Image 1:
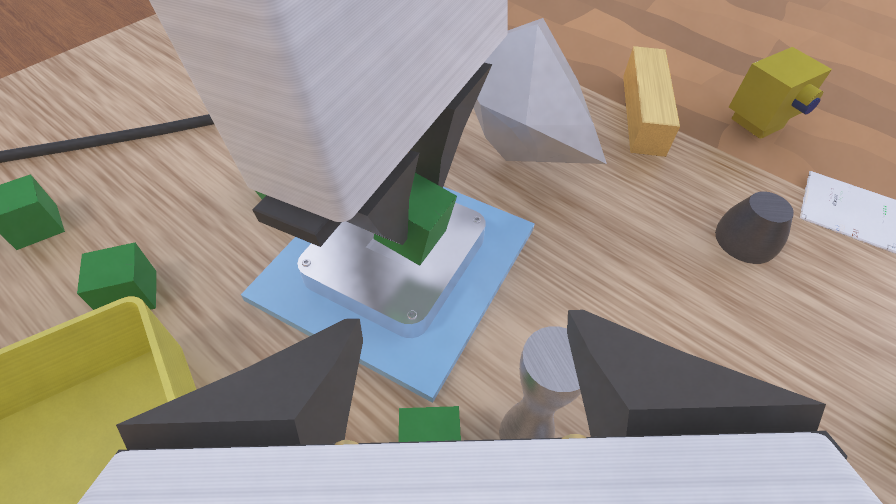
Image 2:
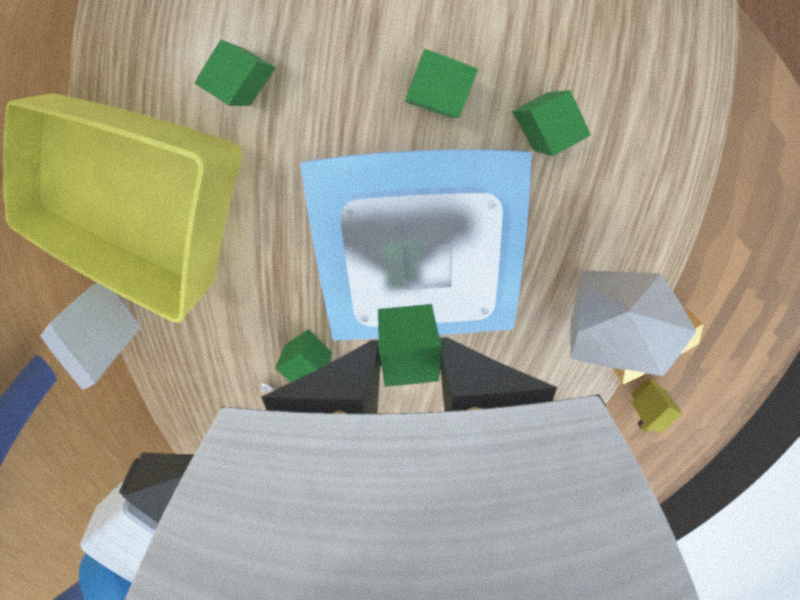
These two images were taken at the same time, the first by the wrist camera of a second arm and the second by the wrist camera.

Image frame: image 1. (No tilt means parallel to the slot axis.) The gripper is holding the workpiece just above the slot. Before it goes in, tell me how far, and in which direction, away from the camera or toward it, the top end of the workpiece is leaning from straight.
3.0 degrees, toward the camera

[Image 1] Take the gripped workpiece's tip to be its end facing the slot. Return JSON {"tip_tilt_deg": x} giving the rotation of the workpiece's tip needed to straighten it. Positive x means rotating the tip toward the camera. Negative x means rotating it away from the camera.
{"tip_tilt_deg": 3.0}

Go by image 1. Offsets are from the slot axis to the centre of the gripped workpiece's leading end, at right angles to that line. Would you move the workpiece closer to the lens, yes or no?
No

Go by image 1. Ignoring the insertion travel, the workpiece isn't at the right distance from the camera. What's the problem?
It's too close to the camera.

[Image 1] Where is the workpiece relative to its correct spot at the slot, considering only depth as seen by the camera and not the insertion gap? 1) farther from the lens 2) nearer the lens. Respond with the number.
2

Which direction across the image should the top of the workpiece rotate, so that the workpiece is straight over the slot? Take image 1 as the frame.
Left

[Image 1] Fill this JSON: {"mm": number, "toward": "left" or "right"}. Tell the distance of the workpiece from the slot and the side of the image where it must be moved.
{"mm": 5.3, "toward": "left"}

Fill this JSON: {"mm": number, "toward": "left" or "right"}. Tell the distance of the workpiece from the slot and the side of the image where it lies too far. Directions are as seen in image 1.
{"mm": 5.3, "toward": "right"}

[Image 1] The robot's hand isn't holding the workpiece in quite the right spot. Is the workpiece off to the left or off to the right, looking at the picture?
It's off to the right.
